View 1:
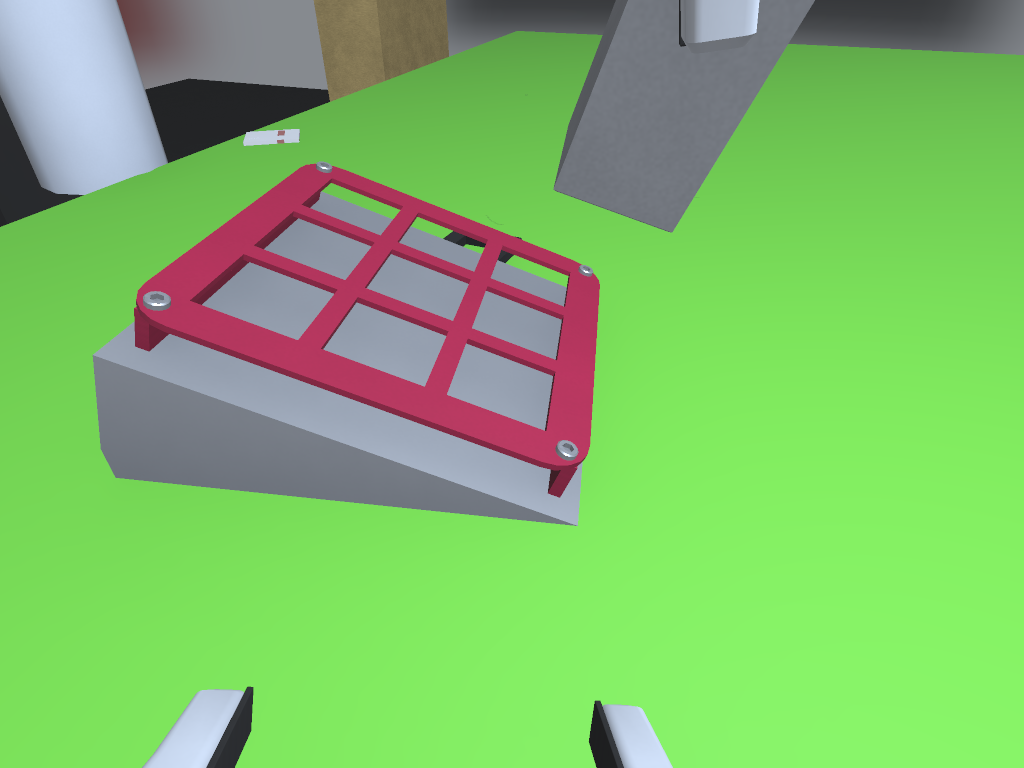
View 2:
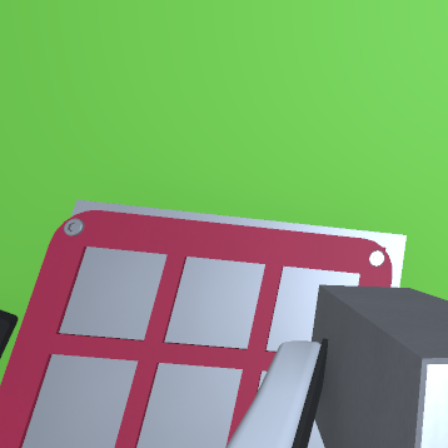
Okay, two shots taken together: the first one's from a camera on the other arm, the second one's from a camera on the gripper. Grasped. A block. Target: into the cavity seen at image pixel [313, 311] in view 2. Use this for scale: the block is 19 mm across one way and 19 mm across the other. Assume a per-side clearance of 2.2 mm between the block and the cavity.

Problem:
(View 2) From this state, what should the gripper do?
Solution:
Tilt the block's tail end 14° to the left and 2° toward the top of the picture, pivoting on its tip. Roll it 3° clockwise, as seen from its tail end. Shift the block 17.0 mm to the left. Then guide it straight in.
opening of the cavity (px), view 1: [504, 382]
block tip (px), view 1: [616, 177]
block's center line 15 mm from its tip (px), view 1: [659, 88]
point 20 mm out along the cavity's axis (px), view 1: [535, 313]
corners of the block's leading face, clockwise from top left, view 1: [567, 126], [672, 166], [671, 234], [552, 191]
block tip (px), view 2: [359, 336]
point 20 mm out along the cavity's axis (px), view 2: [303, 318]
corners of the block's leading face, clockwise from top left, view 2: [318, 284], [409, 287], [400, 387], [304, 390]
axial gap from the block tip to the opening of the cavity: 57.9 mm
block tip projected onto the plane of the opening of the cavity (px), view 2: [372, 310]
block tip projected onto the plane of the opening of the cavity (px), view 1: [500, 431]
